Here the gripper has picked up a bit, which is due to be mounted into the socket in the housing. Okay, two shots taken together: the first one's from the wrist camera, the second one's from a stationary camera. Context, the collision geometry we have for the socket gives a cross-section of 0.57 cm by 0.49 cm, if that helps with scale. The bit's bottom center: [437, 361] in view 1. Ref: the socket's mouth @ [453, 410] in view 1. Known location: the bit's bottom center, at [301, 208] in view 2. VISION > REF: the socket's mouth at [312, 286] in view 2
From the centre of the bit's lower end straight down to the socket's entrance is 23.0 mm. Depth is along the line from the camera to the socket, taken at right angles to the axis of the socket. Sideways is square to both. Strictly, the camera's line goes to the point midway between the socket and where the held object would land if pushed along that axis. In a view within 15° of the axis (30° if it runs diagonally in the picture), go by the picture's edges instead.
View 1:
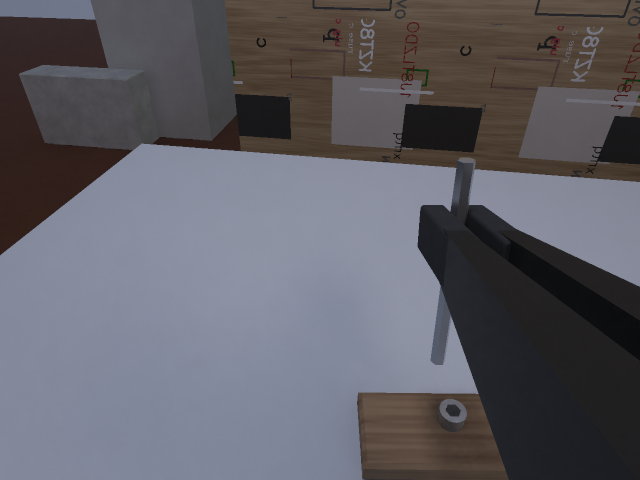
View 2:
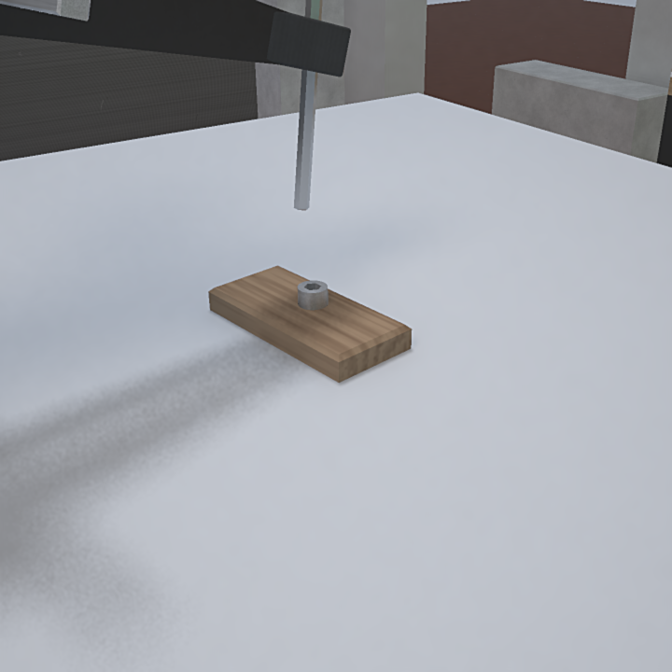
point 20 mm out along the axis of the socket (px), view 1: [463, 375]
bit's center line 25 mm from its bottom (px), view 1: [446, 300]
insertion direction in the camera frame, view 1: [0.00, 0.82, 0.57]
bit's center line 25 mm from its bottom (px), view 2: [306, 128]
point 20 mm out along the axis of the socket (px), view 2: [310, 227]
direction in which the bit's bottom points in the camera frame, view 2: [-0.07, 0.93, 0.37]
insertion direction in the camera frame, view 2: [0.01, 0.89, 0.46]
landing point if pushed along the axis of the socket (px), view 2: [303, 275]
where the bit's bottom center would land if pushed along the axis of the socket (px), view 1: [427, 401]

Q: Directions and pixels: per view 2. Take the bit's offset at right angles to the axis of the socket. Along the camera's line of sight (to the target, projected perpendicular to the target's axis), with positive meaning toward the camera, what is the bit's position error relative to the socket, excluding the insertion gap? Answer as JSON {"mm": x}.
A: {"mm": -9}

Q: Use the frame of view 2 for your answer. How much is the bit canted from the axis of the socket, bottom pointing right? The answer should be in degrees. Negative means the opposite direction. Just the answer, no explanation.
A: -5

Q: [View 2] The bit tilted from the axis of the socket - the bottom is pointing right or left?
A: left

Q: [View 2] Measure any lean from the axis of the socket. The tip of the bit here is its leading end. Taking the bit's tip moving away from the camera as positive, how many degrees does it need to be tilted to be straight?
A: 6°

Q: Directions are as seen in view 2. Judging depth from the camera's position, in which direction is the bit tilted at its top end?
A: Away from the camera's position

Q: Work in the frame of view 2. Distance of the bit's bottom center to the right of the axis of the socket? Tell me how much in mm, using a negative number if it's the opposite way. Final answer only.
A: -3

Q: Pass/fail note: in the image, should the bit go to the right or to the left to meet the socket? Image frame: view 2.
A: To the right
